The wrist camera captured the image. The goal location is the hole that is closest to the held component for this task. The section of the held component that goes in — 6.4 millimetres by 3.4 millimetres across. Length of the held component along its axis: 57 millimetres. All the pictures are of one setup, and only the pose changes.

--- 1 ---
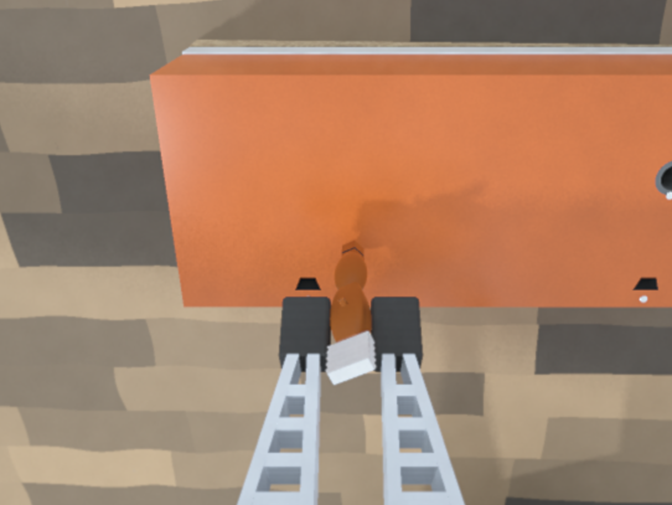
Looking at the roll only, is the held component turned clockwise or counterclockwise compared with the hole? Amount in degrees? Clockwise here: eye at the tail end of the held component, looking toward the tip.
counterclockwise, 25 degrees
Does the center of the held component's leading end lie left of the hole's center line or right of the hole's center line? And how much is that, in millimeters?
right, 11 mm
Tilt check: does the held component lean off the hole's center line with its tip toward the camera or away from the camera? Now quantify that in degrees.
0 degrees
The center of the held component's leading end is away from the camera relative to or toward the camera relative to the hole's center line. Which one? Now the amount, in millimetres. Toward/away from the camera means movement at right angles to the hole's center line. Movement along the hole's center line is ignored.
toward, 13 mm
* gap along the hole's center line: 0 mm

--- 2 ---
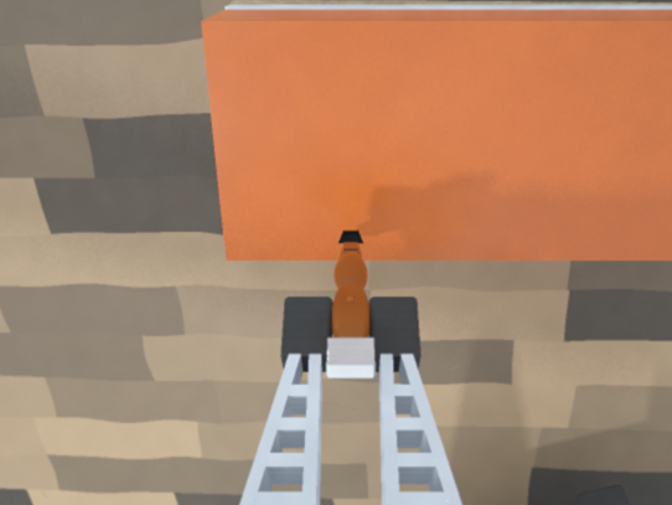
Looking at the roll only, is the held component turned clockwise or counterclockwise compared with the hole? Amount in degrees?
0 degrees
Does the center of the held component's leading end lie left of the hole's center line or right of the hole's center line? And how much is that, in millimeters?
0 mm
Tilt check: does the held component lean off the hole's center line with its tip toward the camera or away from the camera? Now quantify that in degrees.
0 degrees
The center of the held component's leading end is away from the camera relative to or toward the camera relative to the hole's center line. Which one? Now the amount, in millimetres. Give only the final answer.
0 mm
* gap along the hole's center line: 7 mm

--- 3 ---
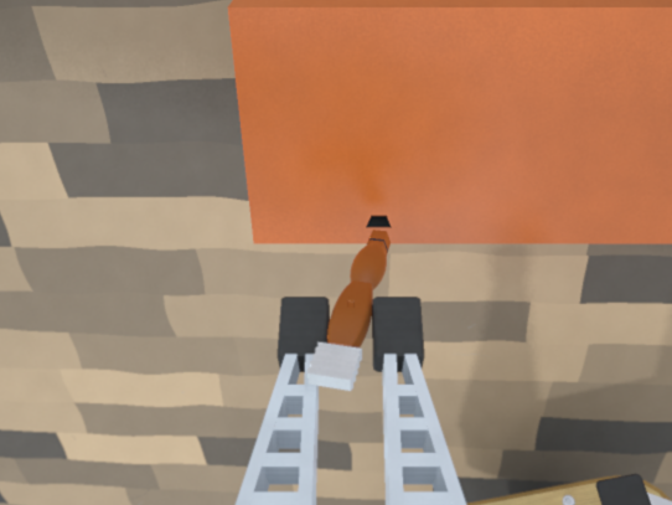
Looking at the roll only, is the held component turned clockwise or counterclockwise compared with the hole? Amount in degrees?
0 degrees
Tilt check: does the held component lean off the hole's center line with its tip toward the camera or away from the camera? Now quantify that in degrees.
away, 2 degrees
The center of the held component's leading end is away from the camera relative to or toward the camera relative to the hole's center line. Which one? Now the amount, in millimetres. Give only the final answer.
toward, 1 mm
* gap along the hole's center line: 10 mm

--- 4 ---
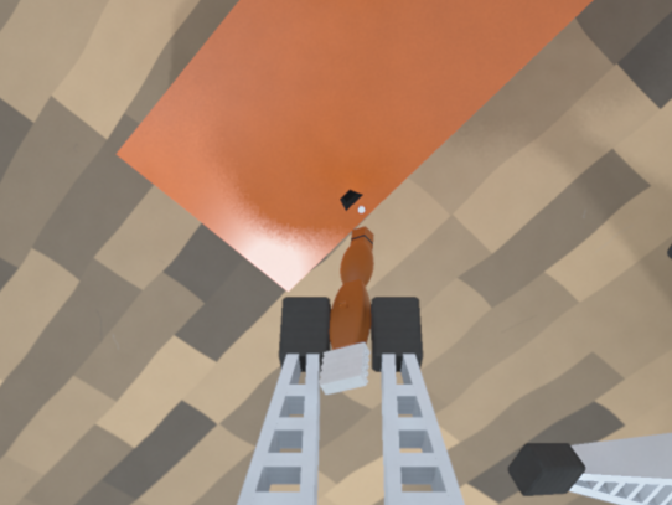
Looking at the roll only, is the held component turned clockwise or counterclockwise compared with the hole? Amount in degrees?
clockwise, 24 degrees
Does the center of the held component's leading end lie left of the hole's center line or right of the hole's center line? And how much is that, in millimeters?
right, 3 mm
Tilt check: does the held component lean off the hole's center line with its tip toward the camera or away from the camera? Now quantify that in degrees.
toward, 8 degrees
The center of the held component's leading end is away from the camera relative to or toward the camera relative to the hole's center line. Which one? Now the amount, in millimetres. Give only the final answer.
away, 3 mm
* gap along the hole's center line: 18 mm

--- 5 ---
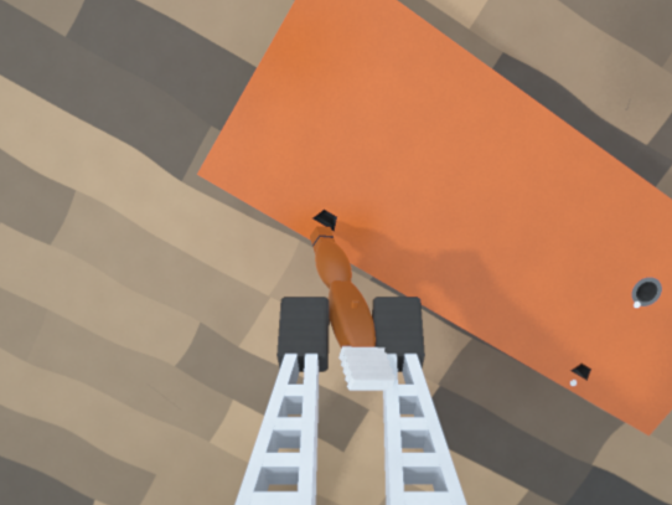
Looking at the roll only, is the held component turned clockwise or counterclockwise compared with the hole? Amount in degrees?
counterclockwise, 22 degrees
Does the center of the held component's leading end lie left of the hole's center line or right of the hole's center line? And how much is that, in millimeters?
left, 2 mm
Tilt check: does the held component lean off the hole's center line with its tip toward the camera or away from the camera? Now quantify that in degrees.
toward, 18 degrees
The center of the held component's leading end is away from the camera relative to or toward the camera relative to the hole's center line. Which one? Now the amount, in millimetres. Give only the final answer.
away, 1 mm
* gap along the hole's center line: 7 mm
